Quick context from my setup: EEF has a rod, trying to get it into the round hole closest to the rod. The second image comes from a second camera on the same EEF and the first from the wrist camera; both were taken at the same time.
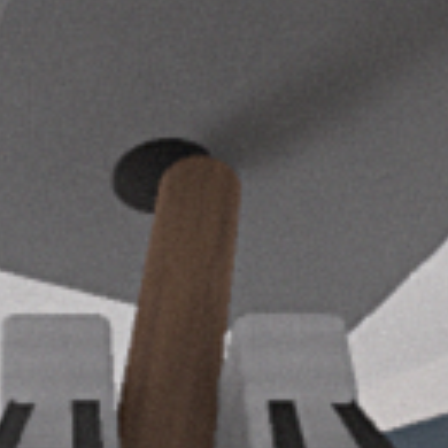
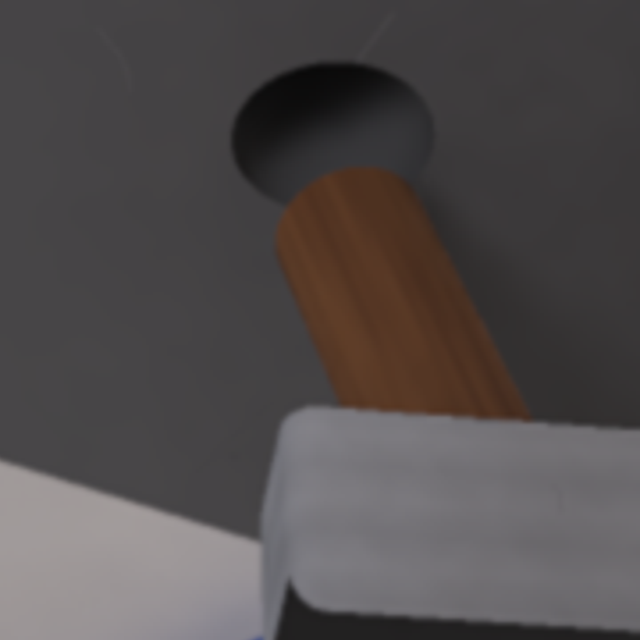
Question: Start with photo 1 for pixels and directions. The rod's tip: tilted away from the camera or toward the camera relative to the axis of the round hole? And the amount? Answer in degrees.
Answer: away, 15°
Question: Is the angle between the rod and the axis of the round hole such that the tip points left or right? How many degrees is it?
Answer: right, 9°
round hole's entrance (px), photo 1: (164, 177)
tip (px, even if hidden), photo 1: (201, 186)
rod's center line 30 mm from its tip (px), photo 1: (165, 421)
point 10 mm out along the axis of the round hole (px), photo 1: (172, 263)
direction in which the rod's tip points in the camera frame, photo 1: [0.20, -0.69, 0.69]
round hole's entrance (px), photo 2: (332, 140)
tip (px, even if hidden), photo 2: (343, 221)
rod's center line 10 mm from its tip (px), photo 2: (406, 354)
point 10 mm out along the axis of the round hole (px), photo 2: (339, 304)
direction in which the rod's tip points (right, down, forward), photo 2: [-0.23, -0.72, 0.66]
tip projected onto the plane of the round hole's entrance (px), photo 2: (342, 188)
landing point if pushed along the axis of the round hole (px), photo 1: (198, 169)
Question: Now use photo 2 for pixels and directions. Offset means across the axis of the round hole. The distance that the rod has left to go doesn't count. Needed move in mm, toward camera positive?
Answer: 3.1 mm
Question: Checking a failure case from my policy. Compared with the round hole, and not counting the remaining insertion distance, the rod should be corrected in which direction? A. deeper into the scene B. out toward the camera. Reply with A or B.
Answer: B
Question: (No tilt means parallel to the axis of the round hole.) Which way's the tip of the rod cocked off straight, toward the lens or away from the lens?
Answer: Away
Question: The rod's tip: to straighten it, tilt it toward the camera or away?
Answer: Toward, by 9°.
